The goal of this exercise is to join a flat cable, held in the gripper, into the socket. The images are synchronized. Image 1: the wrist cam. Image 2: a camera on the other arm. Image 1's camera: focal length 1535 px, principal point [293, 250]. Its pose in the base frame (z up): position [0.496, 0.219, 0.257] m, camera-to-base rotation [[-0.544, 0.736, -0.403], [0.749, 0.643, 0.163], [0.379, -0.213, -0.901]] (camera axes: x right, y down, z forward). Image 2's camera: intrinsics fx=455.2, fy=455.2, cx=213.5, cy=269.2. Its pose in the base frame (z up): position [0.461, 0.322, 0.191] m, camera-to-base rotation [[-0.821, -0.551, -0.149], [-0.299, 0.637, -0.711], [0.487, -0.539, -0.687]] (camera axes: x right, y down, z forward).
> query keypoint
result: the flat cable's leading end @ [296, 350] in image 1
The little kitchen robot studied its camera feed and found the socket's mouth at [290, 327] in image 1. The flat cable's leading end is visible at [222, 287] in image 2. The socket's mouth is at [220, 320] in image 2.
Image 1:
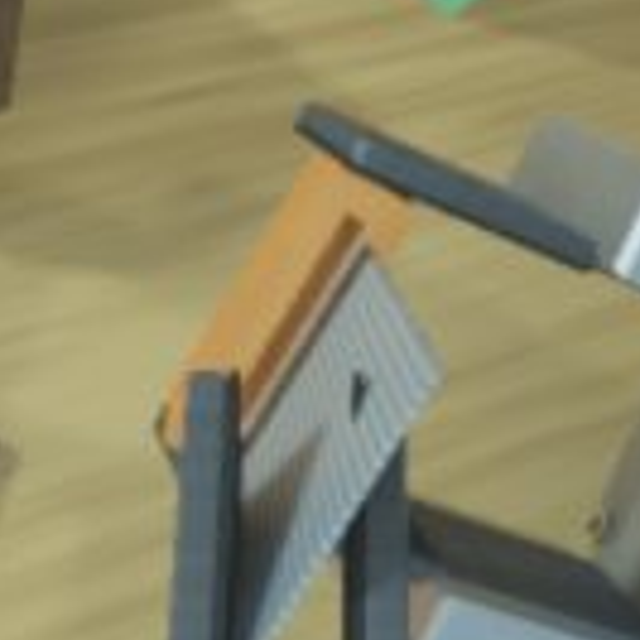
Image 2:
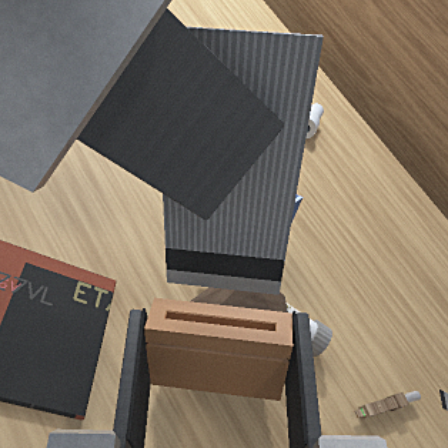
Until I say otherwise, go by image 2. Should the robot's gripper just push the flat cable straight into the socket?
Yes. It's lined up and straight, so guide it straight in.
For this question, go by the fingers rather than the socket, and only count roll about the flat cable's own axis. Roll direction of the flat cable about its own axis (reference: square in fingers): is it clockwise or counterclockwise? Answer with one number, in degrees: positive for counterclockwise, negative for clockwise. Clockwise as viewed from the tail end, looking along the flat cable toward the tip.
-30
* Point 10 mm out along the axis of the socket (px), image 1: [295, 348]
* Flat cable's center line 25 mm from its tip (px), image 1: [310, 417]
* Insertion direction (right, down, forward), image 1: [-0.05, -0.16, 0.99]
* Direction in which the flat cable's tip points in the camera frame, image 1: [-0.05, -0.16, 0.99]
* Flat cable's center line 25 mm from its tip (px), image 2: [228, 192]
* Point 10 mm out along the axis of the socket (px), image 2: [222, 291]
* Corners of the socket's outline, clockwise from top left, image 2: [167, 311], [275, 323], [275, 330], [165, 317]
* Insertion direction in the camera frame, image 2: [-0.03, 0.76, 0.65]
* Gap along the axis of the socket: 11.2 mm
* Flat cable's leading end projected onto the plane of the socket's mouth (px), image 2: [220, 320]
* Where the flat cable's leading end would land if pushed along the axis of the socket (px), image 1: [291, 327]
